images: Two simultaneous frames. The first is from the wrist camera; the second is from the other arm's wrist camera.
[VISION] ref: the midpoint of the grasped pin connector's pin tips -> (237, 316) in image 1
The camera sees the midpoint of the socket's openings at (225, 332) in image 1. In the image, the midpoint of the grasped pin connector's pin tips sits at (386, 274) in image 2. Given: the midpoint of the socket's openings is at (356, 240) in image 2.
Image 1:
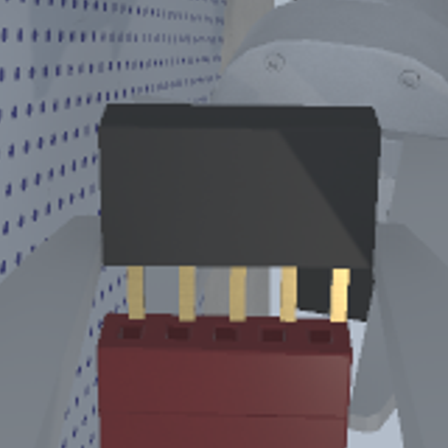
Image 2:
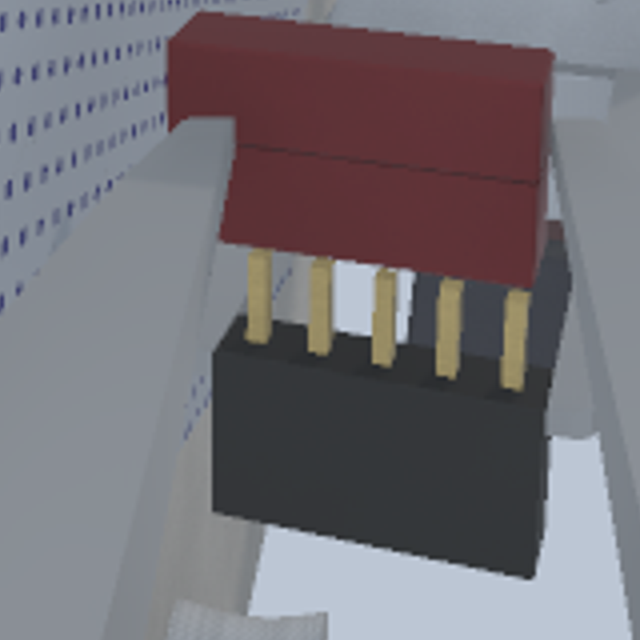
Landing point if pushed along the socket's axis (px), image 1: (236, 358)
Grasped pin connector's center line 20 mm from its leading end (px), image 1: (239, 203)

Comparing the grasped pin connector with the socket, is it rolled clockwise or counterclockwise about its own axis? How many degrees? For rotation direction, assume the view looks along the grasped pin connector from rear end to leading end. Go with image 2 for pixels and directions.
Counterclockwise, 1°

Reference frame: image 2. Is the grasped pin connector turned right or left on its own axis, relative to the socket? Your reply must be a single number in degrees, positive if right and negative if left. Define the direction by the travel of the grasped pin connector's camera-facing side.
-1

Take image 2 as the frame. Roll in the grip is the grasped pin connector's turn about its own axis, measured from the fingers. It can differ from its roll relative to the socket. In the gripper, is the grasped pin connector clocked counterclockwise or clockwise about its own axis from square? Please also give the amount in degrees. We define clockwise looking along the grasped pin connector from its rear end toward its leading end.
Counterclockwise, 1°

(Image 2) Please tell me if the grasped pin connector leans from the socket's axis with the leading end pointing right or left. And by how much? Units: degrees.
Right, 1°

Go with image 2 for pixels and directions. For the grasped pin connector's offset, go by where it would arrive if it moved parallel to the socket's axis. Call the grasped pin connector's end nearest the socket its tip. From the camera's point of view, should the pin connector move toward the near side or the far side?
Toward the near side.

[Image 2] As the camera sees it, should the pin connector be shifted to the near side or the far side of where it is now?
the near side

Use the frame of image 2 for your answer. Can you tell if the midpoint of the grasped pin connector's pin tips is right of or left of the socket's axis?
Right

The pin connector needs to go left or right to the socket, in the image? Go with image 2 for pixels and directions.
Left
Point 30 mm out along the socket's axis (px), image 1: (228, 172)
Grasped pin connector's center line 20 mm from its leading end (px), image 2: (381, 421)
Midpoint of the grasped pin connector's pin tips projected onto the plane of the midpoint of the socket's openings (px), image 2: (387, 214)
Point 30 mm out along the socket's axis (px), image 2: (353, 466)
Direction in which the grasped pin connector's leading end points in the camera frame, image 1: [-0.02, 0.95, 0.30]
